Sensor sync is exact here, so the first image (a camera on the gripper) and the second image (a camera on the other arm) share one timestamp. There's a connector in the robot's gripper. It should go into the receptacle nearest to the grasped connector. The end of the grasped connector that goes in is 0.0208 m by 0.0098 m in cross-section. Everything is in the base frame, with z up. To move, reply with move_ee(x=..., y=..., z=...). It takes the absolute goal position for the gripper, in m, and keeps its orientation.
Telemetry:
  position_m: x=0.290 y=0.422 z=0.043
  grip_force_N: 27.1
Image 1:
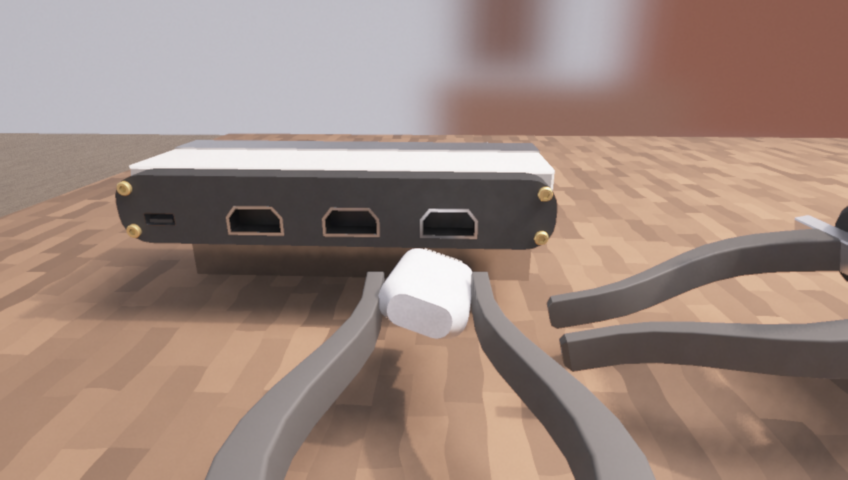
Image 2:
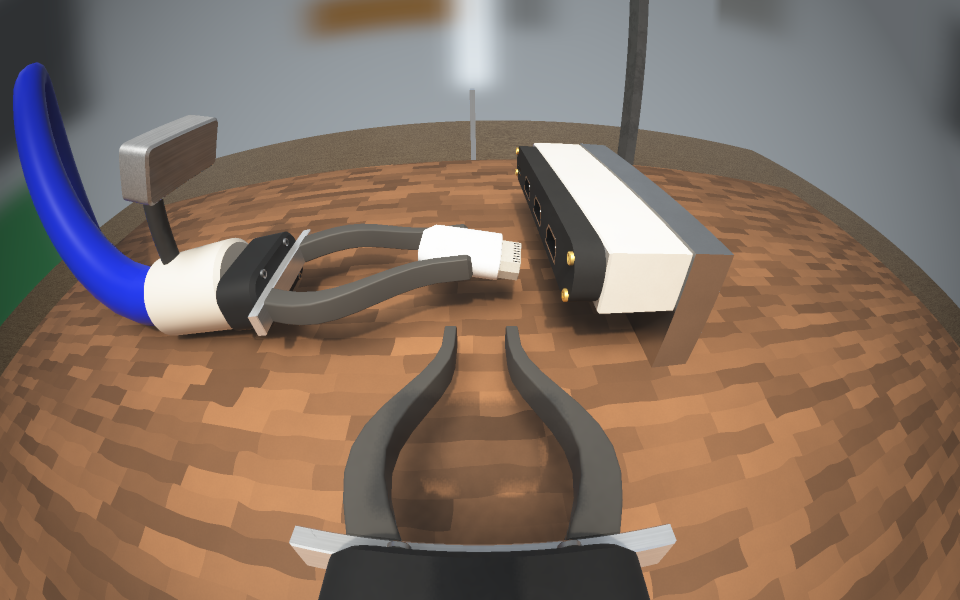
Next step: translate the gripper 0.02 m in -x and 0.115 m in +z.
move_ee(x=0.270, y=0.422, z=0.158)
